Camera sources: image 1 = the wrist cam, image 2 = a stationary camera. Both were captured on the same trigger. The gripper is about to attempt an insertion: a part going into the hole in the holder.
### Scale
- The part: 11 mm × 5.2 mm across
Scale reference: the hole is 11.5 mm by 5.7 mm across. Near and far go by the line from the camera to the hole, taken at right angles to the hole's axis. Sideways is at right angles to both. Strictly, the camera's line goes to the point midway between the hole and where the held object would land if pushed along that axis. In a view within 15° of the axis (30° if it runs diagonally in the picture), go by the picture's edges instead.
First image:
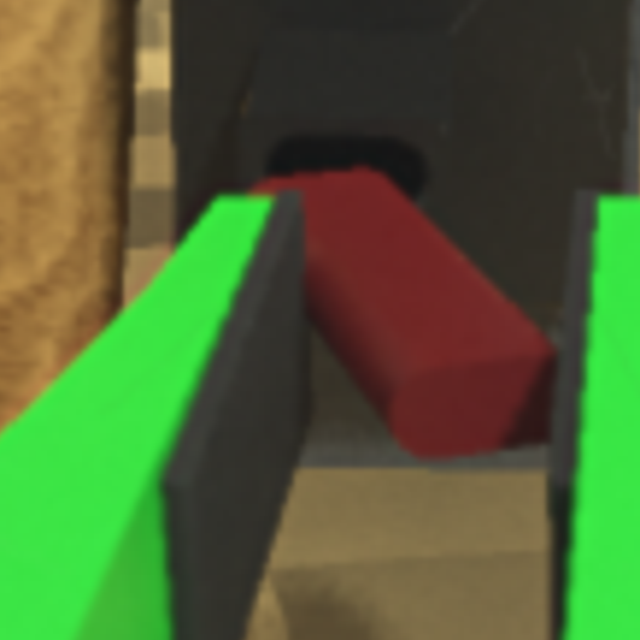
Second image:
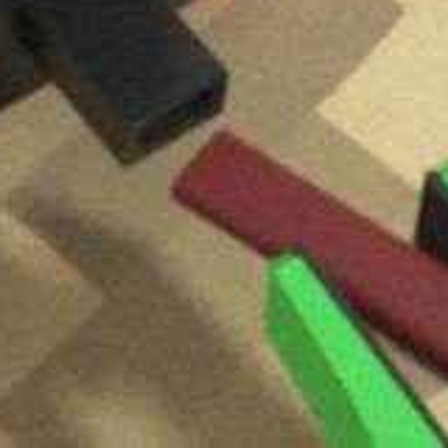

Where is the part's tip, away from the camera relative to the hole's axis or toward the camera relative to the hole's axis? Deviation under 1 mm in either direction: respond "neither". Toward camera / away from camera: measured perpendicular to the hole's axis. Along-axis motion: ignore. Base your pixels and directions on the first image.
neither
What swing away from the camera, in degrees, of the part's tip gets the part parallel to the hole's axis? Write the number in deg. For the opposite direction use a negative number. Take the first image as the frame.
-8
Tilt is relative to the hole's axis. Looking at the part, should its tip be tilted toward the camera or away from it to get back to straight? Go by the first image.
toward
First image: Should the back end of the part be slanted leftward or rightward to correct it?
It should be slanted leftward.
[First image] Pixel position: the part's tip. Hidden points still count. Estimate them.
(319, 210)
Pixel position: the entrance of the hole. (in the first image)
(344, 179)
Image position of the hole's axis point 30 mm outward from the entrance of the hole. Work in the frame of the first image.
(320, 344)
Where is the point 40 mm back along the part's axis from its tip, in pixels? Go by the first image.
(471, 386)
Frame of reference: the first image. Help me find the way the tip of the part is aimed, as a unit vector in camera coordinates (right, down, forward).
[-0.33, -0.24, 0.91]
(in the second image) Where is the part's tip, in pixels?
(198, 164)
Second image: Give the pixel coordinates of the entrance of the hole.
(176, 120)
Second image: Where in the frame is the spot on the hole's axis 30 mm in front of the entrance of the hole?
(333, 304)
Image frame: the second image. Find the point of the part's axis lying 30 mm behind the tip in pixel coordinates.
(409, 296)
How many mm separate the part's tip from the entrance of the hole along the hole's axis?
6 mm
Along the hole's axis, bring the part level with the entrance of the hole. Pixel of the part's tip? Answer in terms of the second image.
(166, 126)
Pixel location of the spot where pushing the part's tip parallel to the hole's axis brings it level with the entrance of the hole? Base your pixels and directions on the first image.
(324, 180)
